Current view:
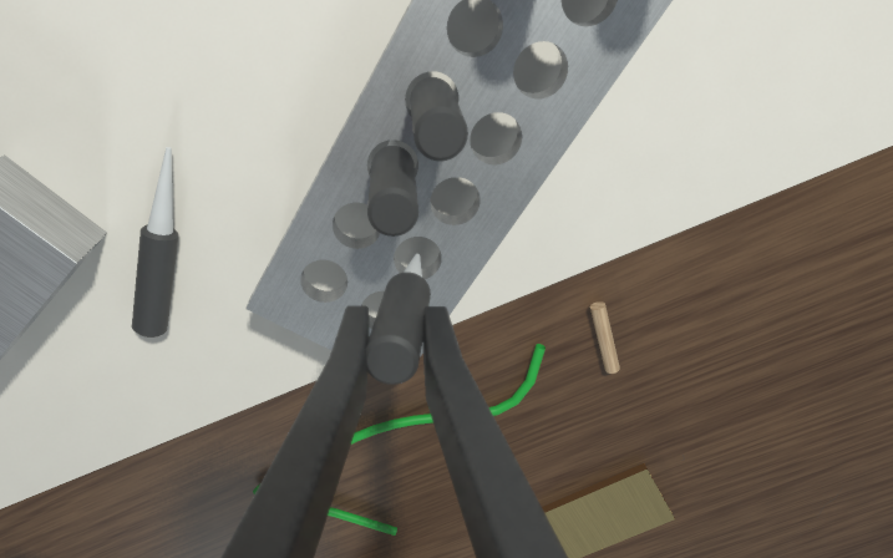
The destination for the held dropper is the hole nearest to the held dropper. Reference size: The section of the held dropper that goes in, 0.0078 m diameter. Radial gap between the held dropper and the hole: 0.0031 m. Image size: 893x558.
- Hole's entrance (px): (417, 258)
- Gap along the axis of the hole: 0.3 mm
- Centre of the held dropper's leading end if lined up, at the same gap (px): (417, 259)
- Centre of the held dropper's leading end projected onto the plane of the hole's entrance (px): (417, 255)
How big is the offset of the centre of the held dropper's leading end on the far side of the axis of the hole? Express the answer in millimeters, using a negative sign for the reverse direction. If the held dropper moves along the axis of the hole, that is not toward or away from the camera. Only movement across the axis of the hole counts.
-1.0
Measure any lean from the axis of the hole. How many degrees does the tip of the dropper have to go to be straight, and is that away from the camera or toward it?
4°, toward the camera
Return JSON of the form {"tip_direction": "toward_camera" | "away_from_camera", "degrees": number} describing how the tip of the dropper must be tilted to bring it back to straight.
{"tip_direction": "toward_camera", "degrees": 4}
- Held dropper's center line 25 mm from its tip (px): (409, 289)
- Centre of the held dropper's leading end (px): (417, 256)
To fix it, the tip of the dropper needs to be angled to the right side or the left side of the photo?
It needs to be angled to the left side.
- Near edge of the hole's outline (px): (415, 236)
